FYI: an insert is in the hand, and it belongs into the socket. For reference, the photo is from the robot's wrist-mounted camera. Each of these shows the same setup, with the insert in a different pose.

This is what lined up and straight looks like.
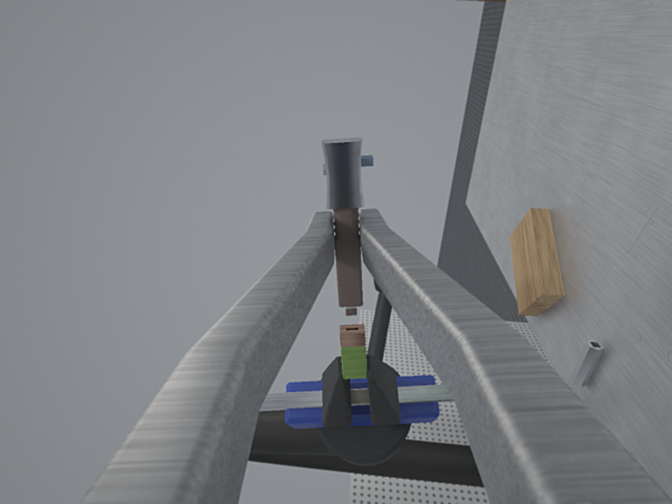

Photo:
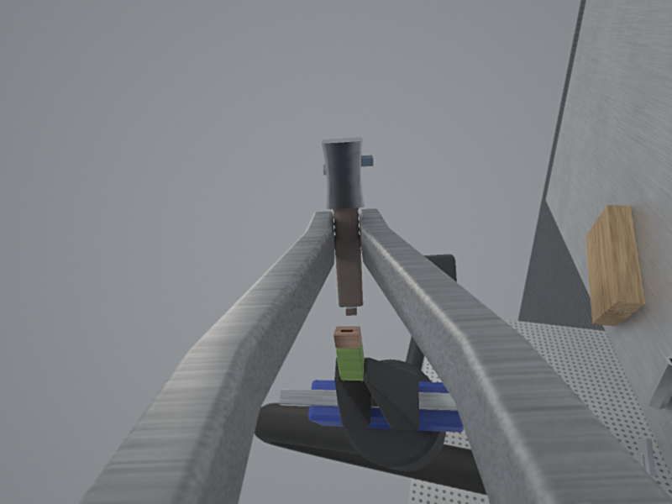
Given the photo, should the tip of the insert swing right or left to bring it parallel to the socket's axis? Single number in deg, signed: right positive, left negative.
4

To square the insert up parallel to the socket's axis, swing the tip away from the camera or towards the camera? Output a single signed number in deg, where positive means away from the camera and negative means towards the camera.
-1

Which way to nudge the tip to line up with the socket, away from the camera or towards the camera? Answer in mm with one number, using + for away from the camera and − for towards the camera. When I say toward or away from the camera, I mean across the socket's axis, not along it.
0.9

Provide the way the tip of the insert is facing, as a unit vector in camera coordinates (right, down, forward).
[0.06, 0.92, 0.39]

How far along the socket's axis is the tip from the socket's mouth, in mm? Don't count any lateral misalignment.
7.8 mm

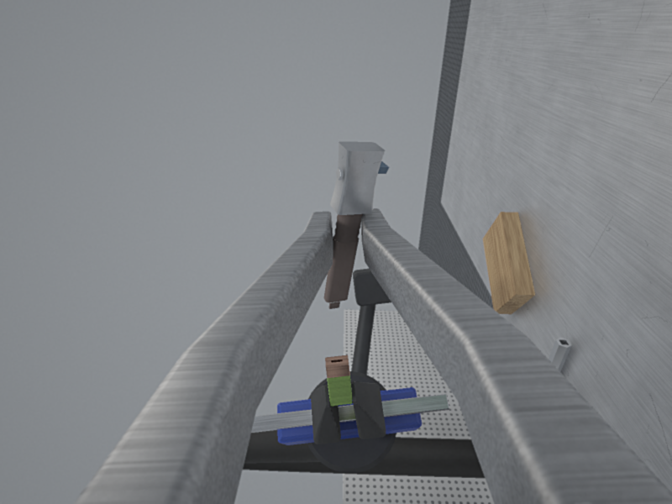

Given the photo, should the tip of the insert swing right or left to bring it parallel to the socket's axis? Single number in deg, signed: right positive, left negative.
12

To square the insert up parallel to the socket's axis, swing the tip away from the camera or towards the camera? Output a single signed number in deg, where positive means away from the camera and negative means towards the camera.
-9

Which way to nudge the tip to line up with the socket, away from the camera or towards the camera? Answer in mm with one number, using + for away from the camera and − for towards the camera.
1.0

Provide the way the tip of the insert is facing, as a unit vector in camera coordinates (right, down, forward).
[-0.13, 0.84, 0.52]

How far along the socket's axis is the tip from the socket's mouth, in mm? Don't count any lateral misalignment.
28.5 mm

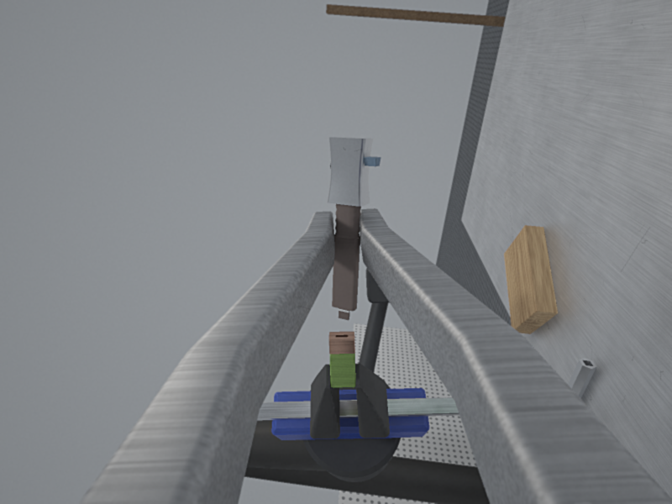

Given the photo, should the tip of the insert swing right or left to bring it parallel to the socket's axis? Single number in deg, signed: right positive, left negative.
4

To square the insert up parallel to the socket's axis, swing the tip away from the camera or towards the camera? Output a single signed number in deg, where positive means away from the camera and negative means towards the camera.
4

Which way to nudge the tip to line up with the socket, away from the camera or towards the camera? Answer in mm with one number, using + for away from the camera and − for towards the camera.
0.9

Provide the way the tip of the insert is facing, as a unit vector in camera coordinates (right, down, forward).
[-0.03, 0.96, 0.29]

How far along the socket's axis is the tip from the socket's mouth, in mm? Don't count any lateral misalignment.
8.6 mm

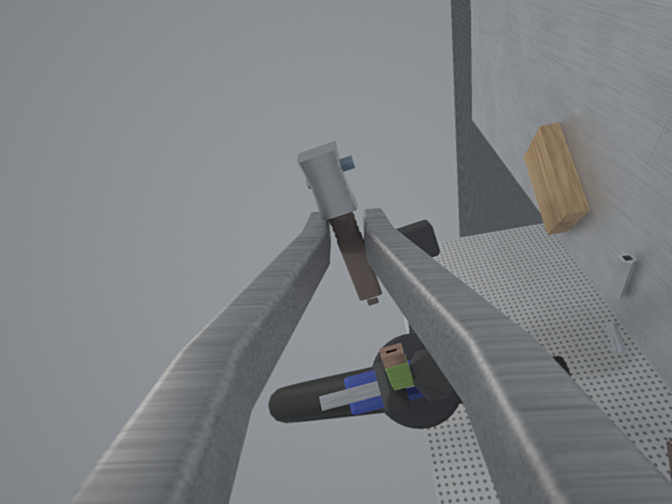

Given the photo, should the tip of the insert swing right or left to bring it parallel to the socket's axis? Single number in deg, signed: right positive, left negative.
0

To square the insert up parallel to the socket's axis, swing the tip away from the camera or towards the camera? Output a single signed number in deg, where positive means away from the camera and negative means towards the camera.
0

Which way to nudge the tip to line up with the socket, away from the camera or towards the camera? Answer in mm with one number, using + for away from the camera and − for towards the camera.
-0.2

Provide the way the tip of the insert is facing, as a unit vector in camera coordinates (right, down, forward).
[0.32, 0.79, 0.52]

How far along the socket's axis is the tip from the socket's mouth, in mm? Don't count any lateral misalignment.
29.6 mm

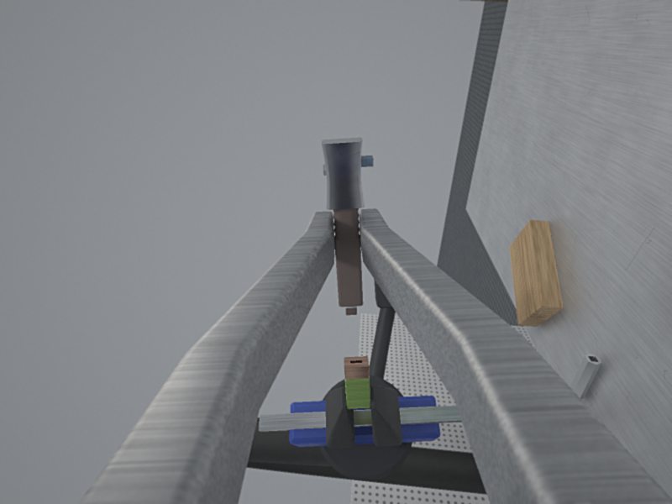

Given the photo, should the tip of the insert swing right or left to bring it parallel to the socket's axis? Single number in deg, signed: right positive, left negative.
0

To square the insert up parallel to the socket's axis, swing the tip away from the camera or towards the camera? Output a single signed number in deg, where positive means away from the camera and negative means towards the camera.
0

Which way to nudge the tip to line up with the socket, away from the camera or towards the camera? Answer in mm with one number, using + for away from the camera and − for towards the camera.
-1.4

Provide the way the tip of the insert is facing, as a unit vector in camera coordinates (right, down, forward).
[0.06, 0.91, 0.40]

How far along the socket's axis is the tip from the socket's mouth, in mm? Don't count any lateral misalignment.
22.8 mm
